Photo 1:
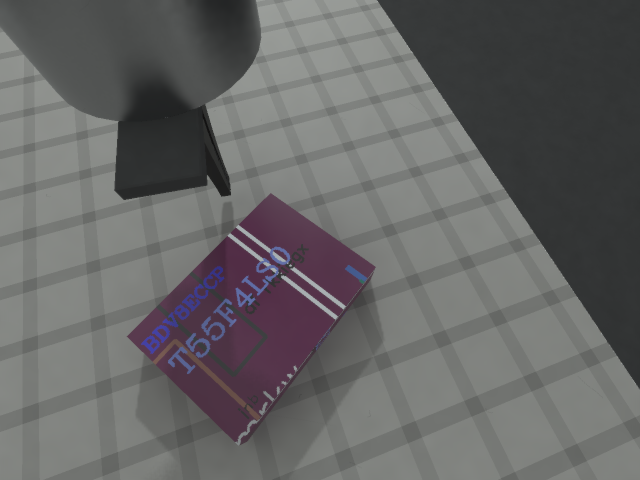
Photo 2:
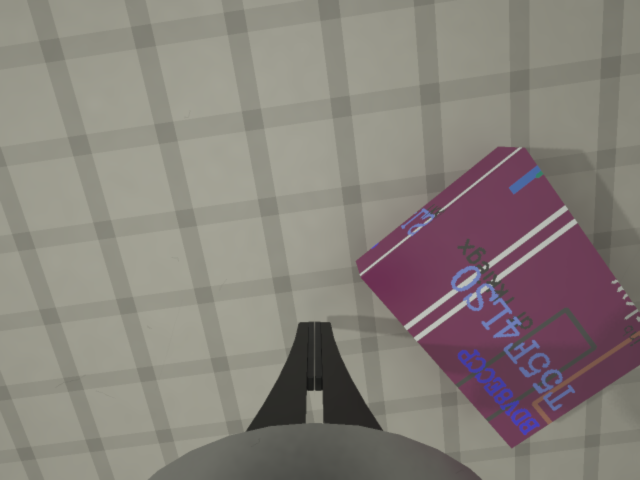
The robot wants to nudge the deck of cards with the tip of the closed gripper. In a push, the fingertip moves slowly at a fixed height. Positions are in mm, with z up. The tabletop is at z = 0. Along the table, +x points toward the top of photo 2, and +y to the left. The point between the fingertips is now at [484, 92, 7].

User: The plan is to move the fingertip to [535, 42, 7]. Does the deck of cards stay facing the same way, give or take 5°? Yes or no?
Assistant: No

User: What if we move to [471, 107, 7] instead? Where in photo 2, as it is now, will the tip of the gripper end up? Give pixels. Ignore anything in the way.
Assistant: [279, 358]
